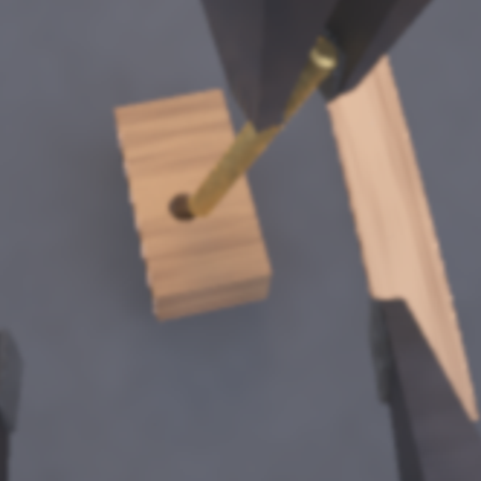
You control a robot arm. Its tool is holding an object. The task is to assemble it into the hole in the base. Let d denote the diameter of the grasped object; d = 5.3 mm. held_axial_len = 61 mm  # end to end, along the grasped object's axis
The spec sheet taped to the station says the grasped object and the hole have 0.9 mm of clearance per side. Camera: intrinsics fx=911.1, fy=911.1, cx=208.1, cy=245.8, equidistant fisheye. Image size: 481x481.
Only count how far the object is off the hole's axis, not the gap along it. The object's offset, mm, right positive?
3.0 mm
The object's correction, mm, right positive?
-3.0 mm
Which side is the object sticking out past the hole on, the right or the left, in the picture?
right
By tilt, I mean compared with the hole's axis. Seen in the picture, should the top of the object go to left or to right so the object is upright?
left
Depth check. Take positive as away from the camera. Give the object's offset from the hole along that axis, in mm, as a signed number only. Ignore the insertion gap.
-2.0
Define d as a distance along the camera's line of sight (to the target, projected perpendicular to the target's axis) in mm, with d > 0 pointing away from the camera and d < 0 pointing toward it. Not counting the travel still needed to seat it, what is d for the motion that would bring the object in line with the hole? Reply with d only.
2.0
